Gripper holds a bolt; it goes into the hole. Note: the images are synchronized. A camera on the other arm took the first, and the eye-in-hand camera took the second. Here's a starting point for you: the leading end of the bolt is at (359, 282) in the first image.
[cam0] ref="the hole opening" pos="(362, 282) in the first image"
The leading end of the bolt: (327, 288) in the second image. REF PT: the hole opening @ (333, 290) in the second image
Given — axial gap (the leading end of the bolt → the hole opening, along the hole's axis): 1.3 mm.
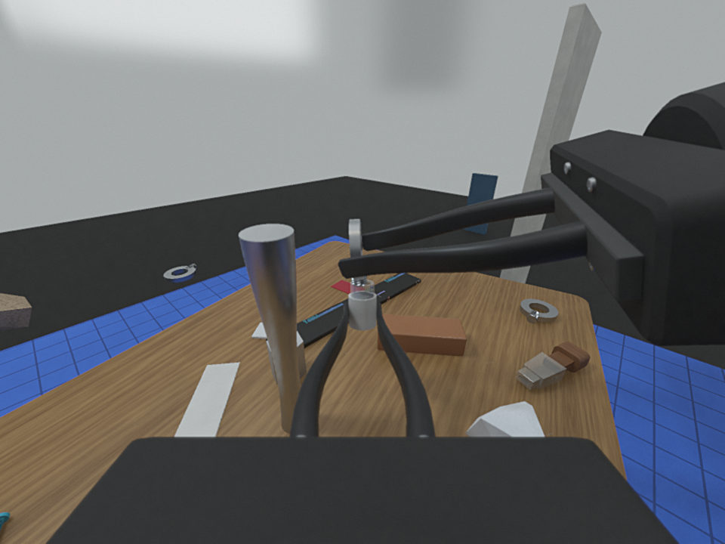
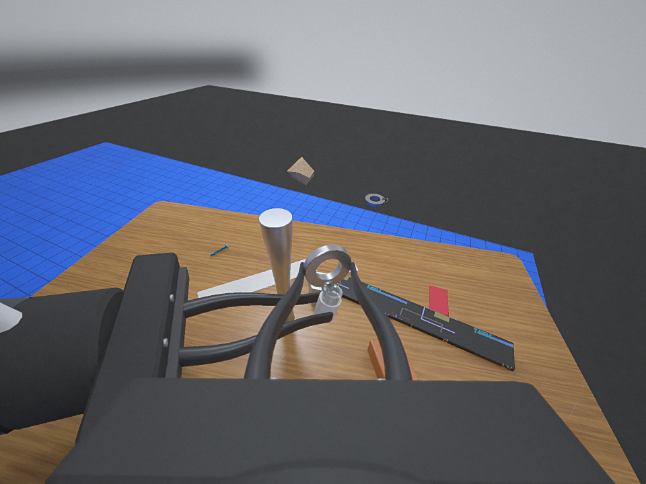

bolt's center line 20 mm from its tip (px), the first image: (357, 253)
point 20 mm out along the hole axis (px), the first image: (362, 252)
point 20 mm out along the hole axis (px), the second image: (340, 272)
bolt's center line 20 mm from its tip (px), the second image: (327, 269)
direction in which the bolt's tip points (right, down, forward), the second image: [0.01, 0.80, 0.61]
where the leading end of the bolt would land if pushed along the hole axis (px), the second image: (327, 289)
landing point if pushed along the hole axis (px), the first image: (359, 284)
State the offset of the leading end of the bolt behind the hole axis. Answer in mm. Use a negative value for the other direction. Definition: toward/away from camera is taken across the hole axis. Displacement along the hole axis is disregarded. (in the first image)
-4
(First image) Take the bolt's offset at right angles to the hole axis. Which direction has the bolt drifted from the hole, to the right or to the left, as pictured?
It has drifted to the left.
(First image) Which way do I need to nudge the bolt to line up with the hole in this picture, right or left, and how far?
Right, 2 mm
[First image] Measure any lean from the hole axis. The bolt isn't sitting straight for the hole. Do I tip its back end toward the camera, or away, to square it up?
Away
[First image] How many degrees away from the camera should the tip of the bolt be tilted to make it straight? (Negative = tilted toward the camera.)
-14°
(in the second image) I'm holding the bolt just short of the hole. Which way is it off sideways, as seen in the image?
Left.
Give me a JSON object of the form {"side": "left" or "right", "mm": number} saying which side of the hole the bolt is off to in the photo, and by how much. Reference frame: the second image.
{"side": "left", "mm": 5}
